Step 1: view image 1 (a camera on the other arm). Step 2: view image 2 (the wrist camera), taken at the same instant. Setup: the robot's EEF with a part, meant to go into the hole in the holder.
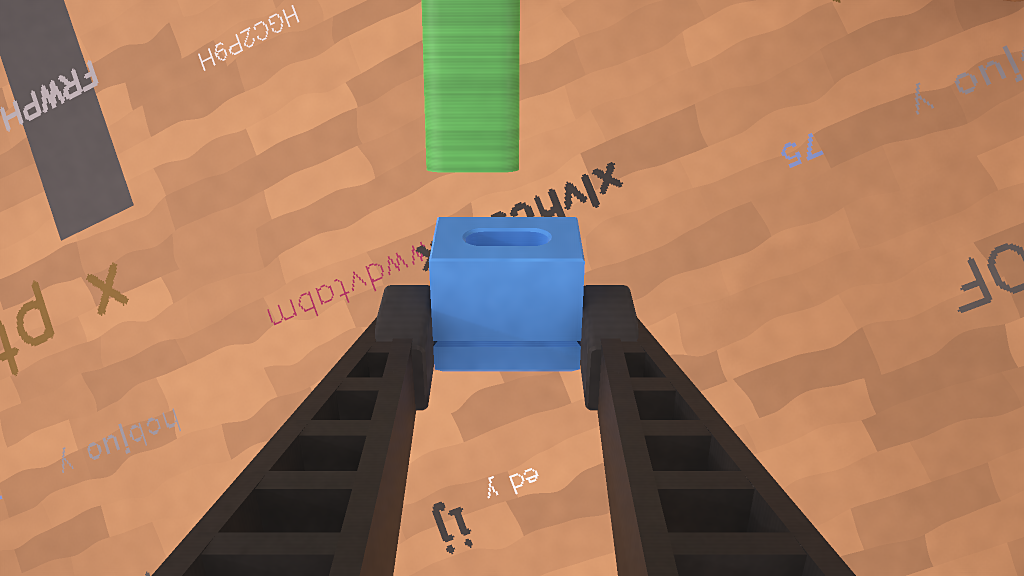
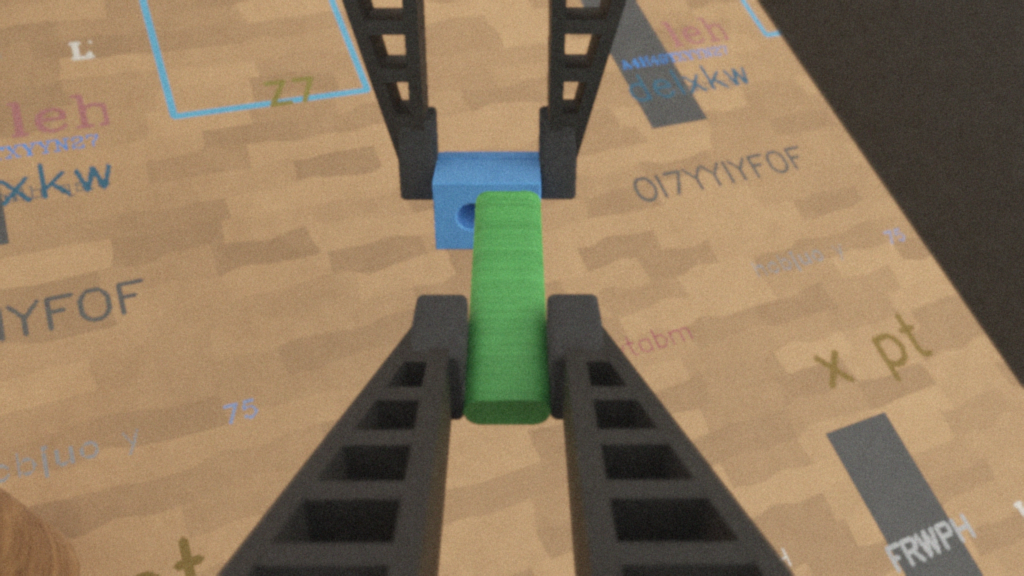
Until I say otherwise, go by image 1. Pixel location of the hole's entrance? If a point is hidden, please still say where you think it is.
(507, 236)

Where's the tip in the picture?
(472, 169)

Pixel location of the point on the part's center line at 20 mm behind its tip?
(471, 41)

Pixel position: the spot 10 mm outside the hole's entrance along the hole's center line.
(506, 186)

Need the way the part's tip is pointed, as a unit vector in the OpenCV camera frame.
[0.00, 0.95, 0.30]

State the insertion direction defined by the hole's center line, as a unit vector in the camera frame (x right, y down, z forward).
[0.00, 0.88, 0.48]

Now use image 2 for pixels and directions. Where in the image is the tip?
(508, 202)

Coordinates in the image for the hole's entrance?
(487, 217)

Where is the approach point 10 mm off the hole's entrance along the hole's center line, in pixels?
(486, 233)

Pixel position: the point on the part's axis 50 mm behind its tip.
(507, 354)

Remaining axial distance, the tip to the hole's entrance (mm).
18 mm

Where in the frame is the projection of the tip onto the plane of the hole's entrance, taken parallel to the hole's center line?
(508, 174)

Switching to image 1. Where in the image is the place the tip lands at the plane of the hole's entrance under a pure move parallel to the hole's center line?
(475, 265)

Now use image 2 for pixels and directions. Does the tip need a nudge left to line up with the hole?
Yes

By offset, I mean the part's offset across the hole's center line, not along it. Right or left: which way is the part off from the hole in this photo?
It's off to the right.

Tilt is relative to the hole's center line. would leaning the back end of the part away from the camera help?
no

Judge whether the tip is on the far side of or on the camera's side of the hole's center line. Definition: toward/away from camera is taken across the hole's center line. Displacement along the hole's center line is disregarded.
Camera's side

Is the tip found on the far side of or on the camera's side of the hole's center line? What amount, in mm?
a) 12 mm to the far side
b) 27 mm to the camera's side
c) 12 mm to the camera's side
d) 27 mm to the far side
c
